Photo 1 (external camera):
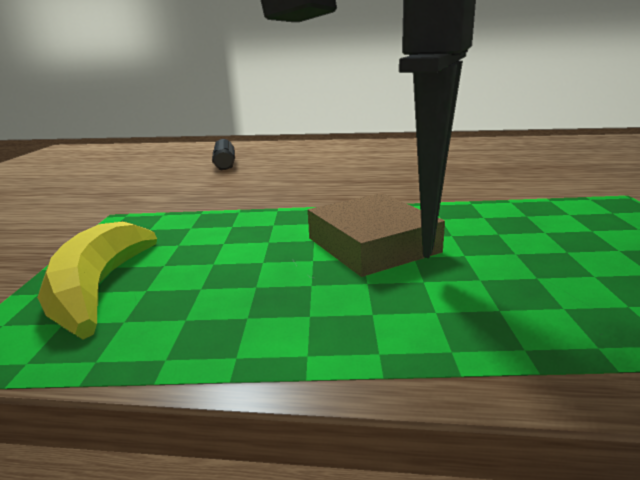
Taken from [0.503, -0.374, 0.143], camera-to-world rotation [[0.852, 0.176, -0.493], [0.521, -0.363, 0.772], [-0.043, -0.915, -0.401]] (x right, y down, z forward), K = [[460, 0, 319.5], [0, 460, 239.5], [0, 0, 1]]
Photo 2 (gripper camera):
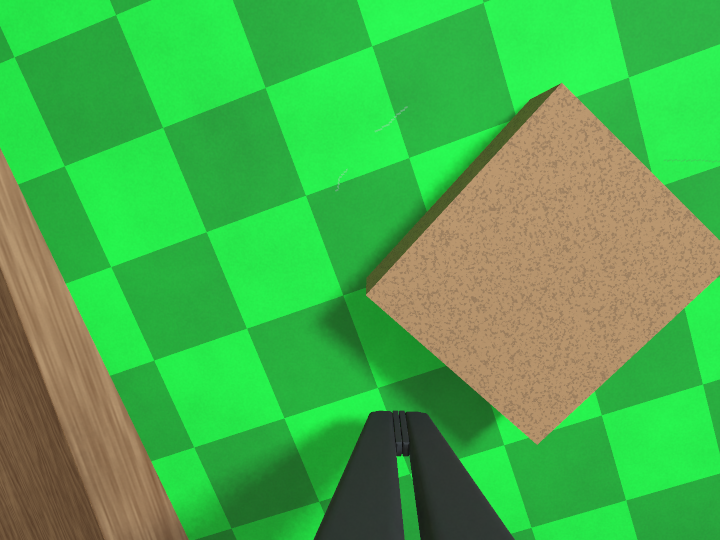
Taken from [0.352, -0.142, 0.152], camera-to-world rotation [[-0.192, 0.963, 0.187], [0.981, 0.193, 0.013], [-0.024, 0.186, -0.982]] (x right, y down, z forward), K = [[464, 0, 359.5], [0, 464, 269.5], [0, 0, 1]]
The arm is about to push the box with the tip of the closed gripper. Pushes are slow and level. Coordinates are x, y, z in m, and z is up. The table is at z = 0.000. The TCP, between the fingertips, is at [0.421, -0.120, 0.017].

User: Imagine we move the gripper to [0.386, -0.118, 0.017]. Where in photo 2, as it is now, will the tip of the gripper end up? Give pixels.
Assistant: [429, 311]

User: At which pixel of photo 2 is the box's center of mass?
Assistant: [533, 269]

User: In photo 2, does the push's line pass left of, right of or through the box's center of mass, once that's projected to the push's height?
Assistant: Left of it

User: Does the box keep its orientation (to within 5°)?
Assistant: No.

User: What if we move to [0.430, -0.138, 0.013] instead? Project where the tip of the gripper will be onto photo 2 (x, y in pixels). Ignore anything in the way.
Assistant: [338, 423]
